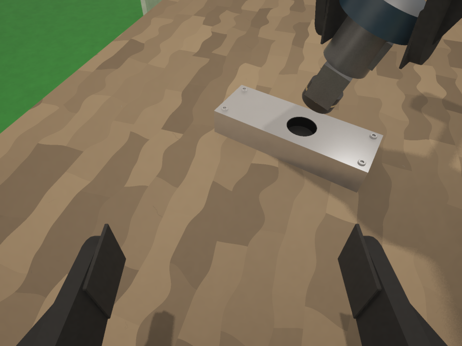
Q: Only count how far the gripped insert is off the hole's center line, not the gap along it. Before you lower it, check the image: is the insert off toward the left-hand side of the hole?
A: No
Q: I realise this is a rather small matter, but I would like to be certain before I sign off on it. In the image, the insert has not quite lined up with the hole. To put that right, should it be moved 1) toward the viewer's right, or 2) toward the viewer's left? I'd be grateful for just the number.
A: 2
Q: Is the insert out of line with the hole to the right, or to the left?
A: right
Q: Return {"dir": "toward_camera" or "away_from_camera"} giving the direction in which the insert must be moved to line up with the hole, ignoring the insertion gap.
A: {"dir": "away_from_camera"}
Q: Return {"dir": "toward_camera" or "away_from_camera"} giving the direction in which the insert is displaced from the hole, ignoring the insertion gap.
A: {"dir": "toward_camera"}
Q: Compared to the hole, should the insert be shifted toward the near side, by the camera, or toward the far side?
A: Toward the far side, 16 mm.
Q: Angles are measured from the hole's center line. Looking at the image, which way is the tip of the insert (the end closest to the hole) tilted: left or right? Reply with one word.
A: left
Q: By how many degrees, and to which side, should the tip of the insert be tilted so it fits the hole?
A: 17.7° to the right
